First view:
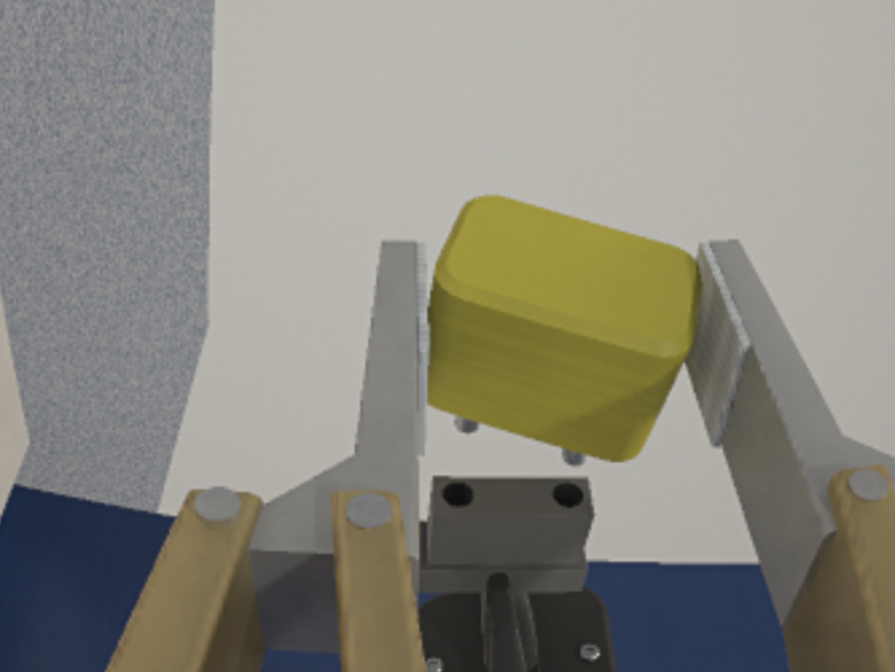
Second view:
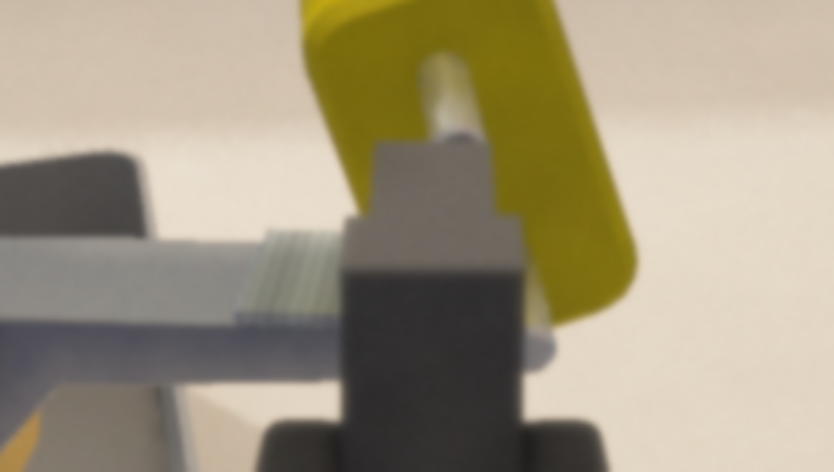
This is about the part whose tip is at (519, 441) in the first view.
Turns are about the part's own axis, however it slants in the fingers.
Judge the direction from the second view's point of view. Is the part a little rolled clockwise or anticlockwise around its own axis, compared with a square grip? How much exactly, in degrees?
19 degrees anticlockwise
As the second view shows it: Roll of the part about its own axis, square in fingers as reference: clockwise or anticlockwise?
anticlockwise
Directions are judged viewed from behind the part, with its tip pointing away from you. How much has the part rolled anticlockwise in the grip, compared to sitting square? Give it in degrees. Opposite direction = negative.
-19
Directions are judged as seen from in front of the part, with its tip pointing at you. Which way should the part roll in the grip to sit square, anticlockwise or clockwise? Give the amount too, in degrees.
19 degrees clockwise
